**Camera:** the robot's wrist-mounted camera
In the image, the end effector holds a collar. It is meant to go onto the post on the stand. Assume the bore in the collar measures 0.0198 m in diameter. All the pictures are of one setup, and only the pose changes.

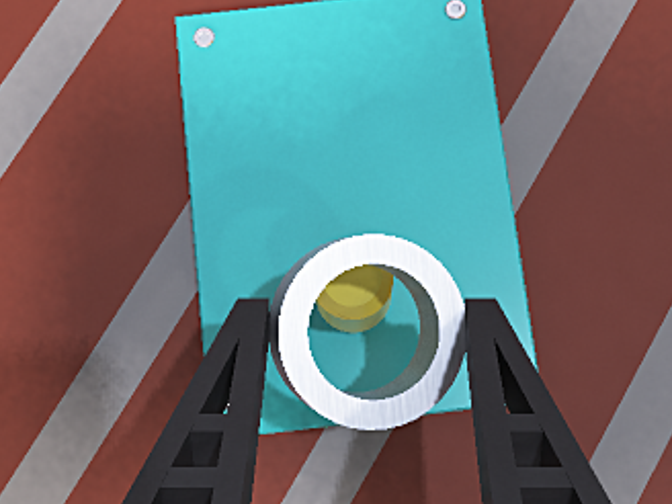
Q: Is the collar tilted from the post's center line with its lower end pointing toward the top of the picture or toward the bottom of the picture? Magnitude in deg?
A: Up, 9.2°
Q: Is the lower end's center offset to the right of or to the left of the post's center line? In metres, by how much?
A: Right, 0.0012 m
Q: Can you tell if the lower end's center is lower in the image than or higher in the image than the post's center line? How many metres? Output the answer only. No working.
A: Lower, 0.0099 m

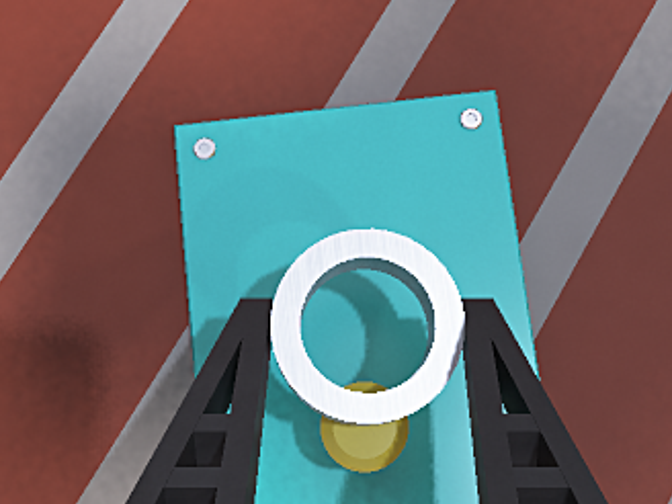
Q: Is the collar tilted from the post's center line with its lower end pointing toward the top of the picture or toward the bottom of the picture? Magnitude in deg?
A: Up, 0.1°
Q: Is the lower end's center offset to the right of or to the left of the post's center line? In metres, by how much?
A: Left, 0.0001 m
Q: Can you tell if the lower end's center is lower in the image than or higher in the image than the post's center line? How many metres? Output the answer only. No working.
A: Higher, 0.0140 m

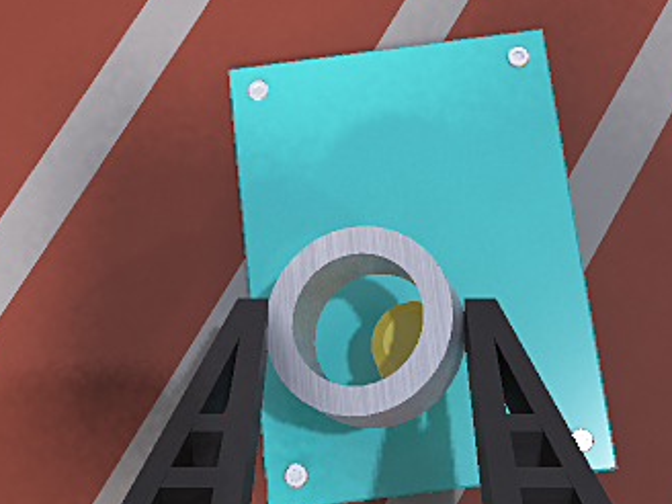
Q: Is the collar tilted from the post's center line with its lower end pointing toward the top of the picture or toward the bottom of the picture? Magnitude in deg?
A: Down, 5.7°
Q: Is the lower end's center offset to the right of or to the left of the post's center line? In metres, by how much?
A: Left, 0.0059 m
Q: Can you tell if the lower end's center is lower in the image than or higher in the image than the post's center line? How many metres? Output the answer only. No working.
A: Higher, 0.0003 m

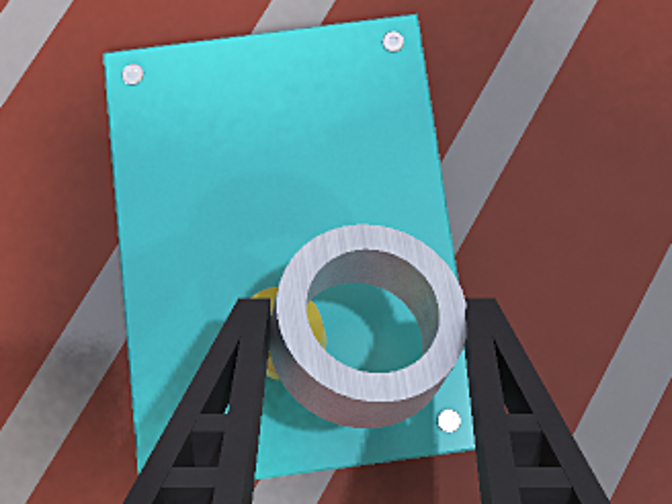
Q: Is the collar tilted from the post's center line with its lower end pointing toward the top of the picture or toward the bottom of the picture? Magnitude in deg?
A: Down, 17.6°
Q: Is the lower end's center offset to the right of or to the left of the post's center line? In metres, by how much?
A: Right, 0.0131 m
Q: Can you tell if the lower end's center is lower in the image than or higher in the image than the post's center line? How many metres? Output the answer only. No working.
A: Lower, 0.0028 m

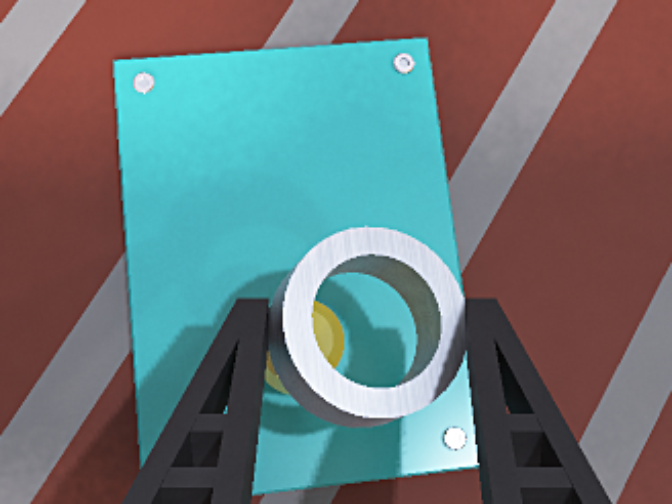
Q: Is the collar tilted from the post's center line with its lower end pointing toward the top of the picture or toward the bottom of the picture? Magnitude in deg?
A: Down, 3.3°
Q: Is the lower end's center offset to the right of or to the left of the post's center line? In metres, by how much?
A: Right, 0.0079 m
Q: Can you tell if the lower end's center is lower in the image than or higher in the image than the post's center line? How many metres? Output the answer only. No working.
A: Lower, 0.0003 m

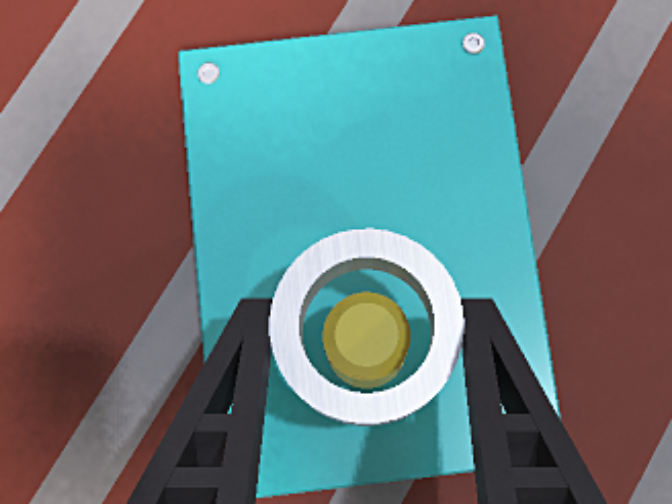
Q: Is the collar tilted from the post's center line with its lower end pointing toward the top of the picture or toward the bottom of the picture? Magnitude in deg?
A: 0.0°
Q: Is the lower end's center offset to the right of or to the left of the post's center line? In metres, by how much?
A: 0.0000 m
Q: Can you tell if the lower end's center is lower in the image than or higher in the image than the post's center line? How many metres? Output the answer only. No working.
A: 0.0000 m

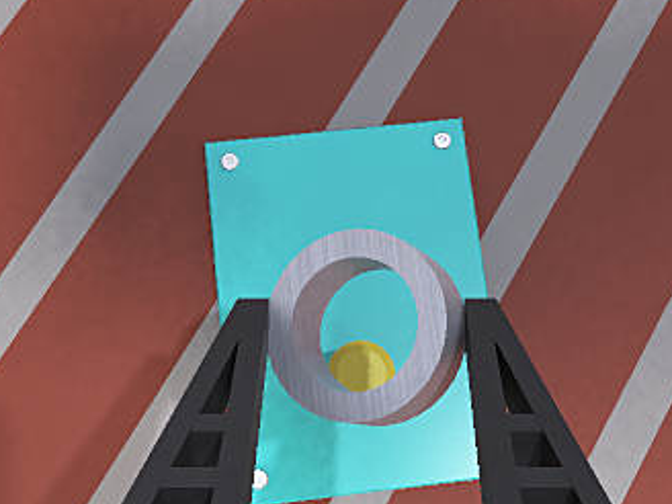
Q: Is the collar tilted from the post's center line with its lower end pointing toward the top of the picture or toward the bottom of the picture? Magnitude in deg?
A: Up, 1.3°
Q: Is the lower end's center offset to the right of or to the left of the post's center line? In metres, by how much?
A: 0.0000 m
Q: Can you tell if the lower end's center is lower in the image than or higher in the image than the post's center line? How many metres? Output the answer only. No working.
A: Lower, 0.0002 m

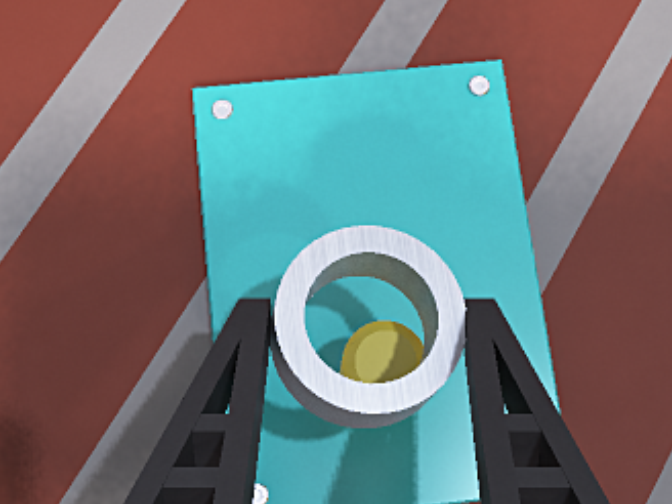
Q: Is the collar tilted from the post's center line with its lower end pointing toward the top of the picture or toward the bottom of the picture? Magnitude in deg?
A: Down, 6.0°
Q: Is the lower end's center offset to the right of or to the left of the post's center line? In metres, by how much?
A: Left, 0.0044 m
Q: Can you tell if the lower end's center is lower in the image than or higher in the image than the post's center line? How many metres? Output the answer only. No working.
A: Higher, 0.0025 m
